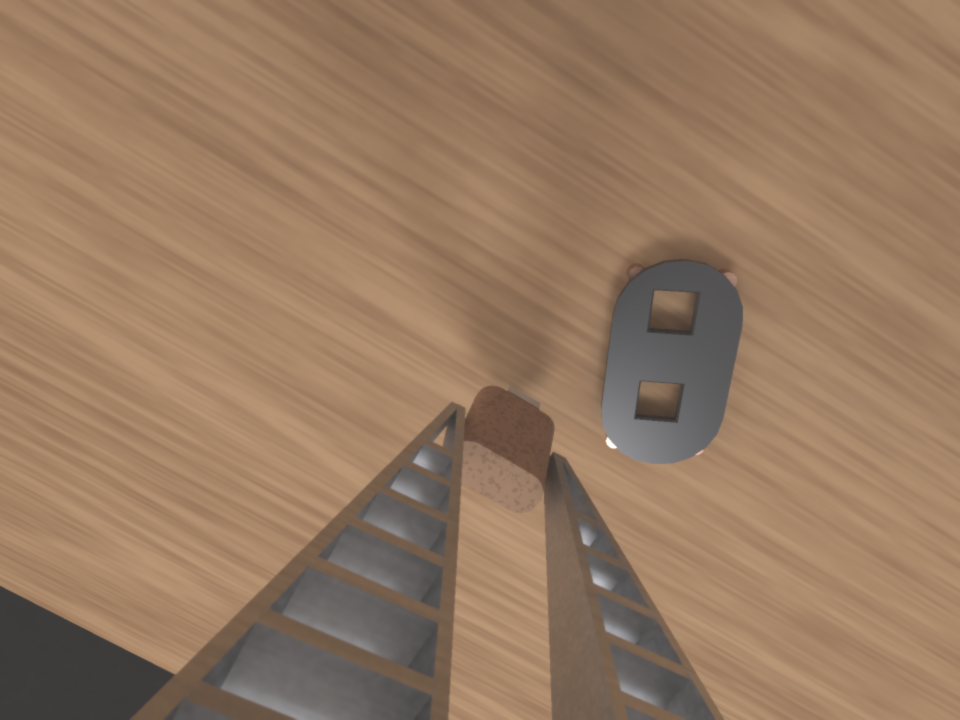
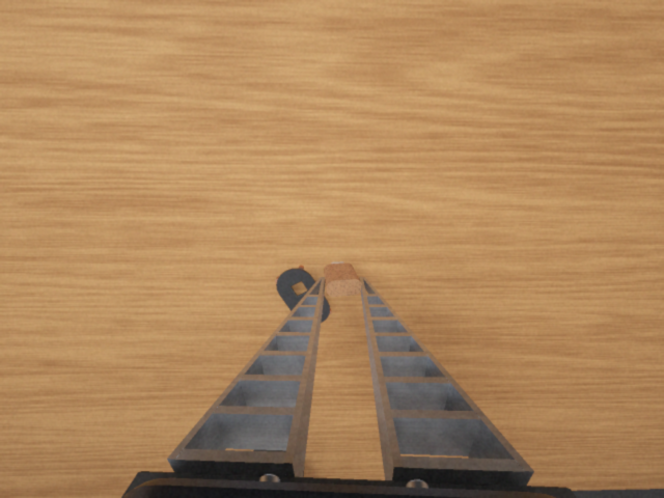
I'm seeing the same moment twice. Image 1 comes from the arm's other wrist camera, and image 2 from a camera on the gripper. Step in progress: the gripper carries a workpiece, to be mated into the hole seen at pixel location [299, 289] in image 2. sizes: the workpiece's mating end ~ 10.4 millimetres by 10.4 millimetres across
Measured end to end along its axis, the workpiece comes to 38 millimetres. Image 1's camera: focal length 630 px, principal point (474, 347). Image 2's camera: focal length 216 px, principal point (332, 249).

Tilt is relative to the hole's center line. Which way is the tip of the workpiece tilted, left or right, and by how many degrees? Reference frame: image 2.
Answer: Left, 4 degrees

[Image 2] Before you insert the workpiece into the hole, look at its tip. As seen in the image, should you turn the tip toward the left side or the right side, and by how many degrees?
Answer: The right side, 4 degrees

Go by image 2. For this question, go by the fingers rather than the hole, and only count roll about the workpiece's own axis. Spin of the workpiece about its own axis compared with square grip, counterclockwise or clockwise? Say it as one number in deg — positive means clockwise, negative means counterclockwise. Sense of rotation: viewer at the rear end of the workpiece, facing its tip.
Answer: 0

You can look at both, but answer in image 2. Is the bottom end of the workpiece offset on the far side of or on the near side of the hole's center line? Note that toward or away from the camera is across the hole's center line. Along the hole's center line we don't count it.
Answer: near side

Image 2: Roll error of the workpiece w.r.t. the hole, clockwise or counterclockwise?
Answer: clockwise

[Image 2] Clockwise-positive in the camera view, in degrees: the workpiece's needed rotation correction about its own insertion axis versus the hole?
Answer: -26°

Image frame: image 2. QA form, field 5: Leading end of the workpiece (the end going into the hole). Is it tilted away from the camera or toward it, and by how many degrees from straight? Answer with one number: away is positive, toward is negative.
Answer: 3°
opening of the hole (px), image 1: (658, 401)
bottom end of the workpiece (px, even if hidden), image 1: (516, 406)
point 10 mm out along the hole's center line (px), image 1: (664, 418)
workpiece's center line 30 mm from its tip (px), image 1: (499, 460)
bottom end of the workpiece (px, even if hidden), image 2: (337, 267)
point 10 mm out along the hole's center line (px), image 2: (297, 295)
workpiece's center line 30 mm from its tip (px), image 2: (342, 282)
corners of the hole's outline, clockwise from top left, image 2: (290, 287), (301, 281), (308, 291), (297, 296)
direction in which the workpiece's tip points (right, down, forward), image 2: [-0.10, -0.30, 0.95]
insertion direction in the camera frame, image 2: [-0.02, -0.34, 0.94]
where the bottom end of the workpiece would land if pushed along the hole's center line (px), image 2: (337, 265)
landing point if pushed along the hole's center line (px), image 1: (517, 402)
